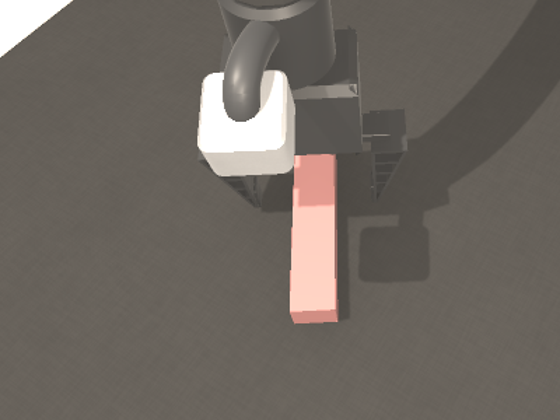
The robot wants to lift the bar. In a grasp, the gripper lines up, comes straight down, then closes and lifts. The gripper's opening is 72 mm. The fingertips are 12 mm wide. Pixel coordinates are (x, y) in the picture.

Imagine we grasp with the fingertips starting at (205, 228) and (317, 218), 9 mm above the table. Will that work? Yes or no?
No
